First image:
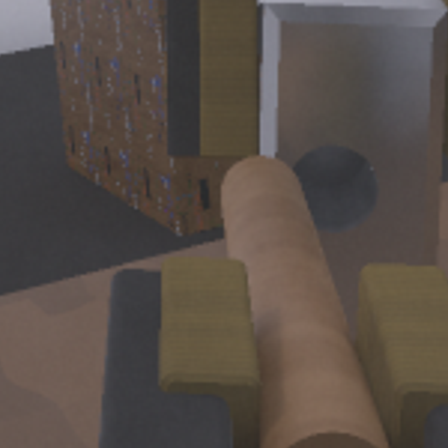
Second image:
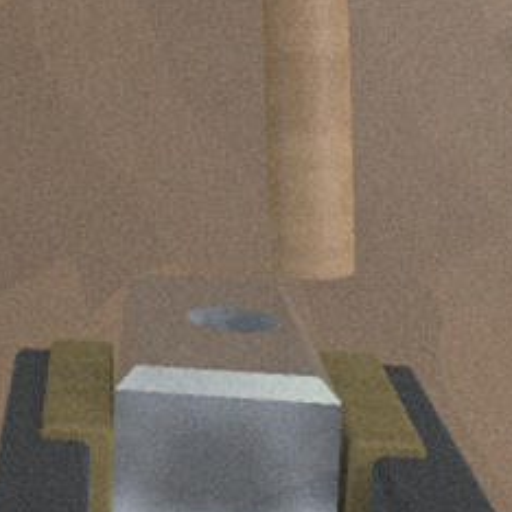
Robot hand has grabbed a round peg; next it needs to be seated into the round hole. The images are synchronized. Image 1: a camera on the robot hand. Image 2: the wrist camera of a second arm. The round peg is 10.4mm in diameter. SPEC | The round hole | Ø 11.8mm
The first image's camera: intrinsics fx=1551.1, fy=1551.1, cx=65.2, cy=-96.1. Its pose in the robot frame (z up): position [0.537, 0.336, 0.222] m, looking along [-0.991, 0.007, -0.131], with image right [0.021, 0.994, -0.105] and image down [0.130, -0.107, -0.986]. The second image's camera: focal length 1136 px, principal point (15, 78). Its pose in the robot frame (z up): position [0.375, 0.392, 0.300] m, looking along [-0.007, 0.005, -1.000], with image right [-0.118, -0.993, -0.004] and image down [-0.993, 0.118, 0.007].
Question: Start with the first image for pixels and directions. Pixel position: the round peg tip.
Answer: (260, 195)
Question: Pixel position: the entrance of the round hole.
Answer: (333, 189)
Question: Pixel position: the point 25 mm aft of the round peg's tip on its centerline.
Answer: (275, 256)
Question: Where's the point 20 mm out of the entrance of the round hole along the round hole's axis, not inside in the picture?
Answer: (339, 235)
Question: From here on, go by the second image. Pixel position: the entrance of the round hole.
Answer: (233, 319)
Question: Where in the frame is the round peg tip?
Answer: (311, 269)
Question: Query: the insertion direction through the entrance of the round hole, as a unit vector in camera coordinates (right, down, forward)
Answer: [-0.03, 1.00, 0.06]
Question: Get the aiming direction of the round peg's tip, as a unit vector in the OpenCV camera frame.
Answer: [0.04, 1.00, 0.06]
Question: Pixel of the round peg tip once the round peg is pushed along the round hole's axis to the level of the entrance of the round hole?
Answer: (309, 325)
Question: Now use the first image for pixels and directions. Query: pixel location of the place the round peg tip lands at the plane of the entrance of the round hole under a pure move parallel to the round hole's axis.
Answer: (261, 180)
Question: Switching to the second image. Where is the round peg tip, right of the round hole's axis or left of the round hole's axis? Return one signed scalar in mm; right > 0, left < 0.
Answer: 9
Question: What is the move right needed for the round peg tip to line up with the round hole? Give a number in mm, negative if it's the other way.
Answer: -9
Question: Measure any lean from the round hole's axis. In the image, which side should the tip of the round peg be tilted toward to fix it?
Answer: Left
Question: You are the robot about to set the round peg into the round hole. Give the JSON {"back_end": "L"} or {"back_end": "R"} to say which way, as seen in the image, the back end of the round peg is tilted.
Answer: {"back_end": "L"}
